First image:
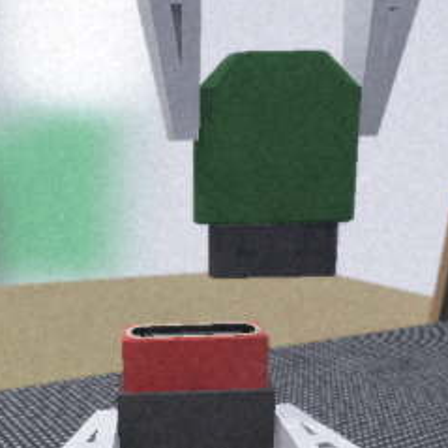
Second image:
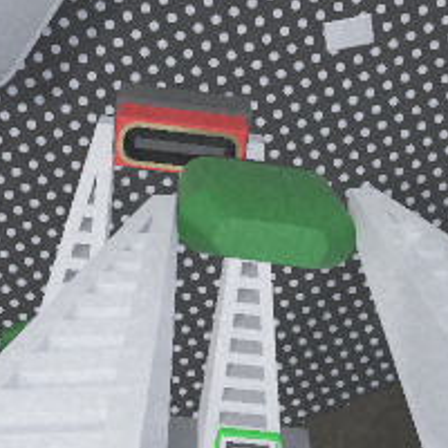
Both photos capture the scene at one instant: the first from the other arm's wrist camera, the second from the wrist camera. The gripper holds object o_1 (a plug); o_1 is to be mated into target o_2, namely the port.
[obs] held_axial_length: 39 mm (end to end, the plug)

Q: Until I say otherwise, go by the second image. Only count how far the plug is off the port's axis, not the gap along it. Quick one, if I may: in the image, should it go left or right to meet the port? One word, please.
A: left
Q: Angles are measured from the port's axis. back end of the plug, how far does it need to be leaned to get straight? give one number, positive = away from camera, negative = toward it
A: +5.6°
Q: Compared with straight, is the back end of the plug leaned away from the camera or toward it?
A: Toward the camera
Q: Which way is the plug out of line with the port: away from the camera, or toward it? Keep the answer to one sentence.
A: It is out of line away from the camera.
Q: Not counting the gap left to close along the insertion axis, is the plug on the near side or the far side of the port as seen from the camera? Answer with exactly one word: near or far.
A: far
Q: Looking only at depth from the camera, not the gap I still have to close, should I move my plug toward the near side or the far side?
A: Toward the near side.
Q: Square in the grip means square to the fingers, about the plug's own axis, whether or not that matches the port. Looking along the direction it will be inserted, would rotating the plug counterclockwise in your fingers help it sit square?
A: Yes
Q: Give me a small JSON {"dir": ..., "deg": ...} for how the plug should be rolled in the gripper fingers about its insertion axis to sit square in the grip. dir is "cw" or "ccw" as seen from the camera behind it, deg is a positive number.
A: {"dir": "ccw", "deg": 10.7}
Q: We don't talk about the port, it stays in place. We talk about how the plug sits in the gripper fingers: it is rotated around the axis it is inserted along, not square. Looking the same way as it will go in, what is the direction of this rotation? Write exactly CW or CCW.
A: CW
